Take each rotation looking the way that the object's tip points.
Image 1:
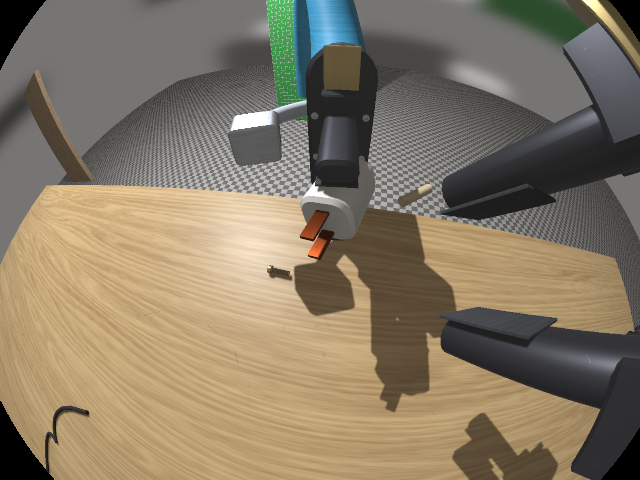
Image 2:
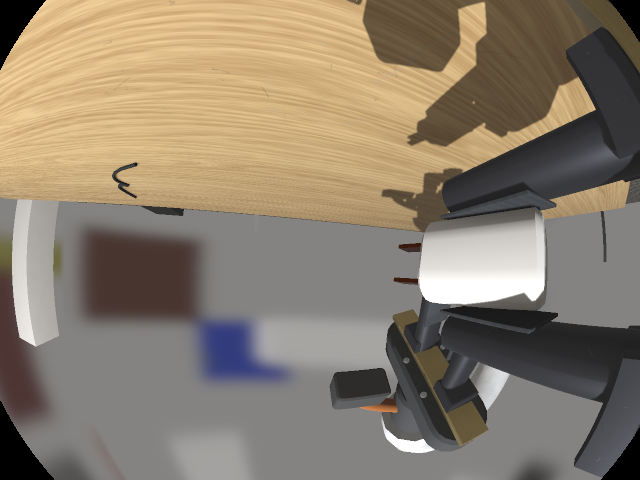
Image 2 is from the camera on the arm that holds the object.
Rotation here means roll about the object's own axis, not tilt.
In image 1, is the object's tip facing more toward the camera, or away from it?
Toward
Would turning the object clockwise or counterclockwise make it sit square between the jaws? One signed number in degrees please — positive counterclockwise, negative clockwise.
+12
